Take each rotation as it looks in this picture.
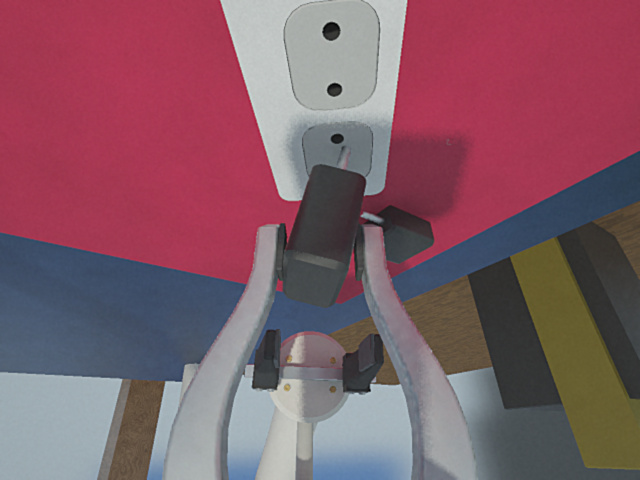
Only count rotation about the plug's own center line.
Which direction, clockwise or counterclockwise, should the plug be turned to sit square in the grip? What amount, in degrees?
counterclockwise, 6°
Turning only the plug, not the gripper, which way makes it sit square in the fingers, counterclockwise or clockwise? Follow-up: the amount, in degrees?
counterclockwise, 6°
